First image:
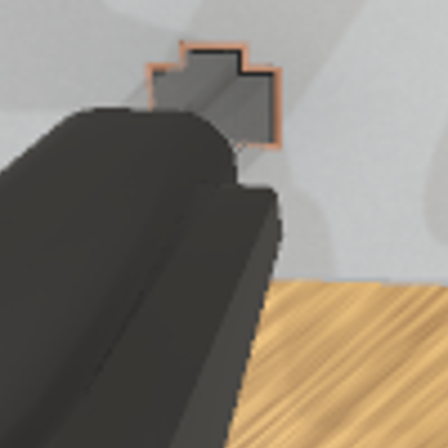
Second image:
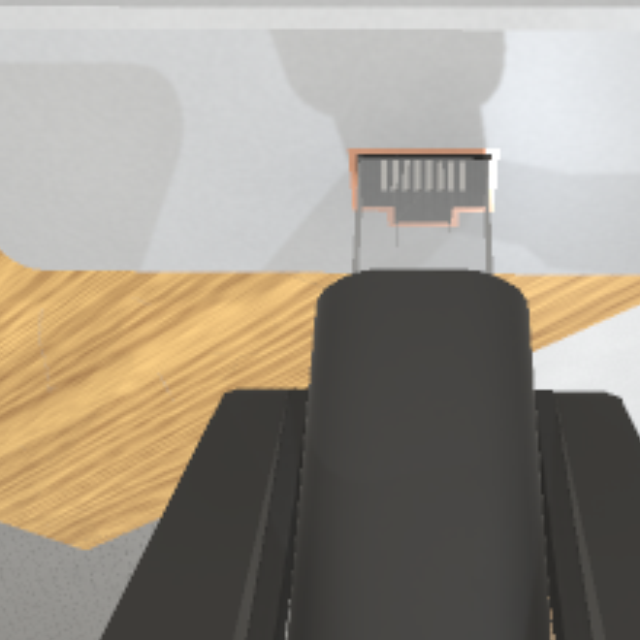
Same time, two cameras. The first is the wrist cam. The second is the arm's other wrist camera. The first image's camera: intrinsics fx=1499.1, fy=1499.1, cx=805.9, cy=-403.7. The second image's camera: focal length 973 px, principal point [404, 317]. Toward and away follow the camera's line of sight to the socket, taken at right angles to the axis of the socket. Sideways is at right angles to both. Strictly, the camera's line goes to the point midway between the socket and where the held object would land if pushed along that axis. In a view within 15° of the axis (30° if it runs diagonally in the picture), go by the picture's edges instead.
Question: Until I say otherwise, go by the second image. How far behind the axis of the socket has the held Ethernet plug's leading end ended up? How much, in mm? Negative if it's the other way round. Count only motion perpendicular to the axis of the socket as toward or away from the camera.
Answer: 0.0
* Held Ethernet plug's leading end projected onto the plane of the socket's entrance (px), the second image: [423, 181]
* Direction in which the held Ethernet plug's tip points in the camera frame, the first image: [0.03, -0.09, 1.00]
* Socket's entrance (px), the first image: [214, 105]
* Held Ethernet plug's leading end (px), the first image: [214, 106]
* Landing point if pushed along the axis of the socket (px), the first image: [214, 105]
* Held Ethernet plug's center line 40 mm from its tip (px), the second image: [419, 609]
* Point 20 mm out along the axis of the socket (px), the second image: [421, 363]
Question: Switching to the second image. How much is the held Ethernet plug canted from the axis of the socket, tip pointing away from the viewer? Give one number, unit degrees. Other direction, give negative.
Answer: 0
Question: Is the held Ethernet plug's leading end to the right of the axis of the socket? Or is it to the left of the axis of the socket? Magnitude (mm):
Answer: 0.0 mm
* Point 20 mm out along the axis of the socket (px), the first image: [115, 205]
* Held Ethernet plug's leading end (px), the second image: [423, 182]
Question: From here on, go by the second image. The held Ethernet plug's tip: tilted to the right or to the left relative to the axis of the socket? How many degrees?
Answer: 0°
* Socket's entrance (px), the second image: [423, 181]
